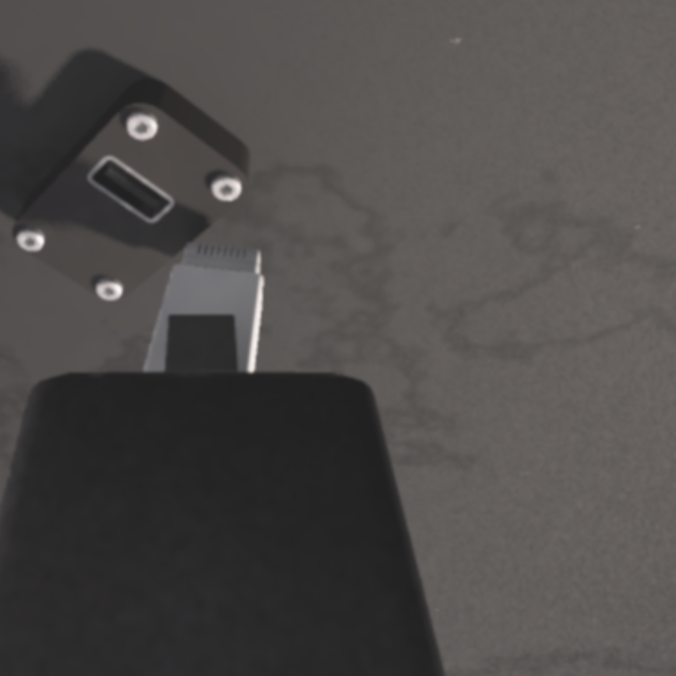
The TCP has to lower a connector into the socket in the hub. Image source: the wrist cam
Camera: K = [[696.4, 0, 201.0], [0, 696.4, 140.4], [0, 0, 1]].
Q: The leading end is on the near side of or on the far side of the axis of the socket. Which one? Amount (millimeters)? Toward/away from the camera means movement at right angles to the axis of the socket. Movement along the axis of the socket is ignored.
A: 15.0 mm to the far side
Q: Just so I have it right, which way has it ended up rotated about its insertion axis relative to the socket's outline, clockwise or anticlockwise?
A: Anticlockwise
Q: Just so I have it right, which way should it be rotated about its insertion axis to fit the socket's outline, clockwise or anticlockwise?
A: Clockwise
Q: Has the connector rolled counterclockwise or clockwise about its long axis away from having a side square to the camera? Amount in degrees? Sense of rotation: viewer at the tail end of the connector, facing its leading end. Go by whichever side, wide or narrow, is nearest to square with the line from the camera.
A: 8° counterclockwise
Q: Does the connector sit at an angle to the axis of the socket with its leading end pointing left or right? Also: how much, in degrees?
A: 4° right
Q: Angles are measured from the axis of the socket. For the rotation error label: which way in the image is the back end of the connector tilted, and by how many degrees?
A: Left, 4°
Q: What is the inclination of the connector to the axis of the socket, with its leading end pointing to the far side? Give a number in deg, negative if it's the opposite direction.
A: 2
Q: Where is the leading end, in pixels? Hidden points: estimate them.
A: (222, 257)
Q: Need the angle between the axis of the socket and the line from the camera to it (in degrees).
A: 40
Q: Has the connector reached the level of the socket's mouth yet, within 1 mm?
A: Yes
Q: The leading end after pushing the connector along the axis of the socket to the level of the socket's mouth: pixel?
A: (223, 255)
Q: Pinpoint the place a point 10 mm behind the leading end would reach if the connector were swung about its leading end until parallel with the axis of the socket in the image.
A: (219, 287)
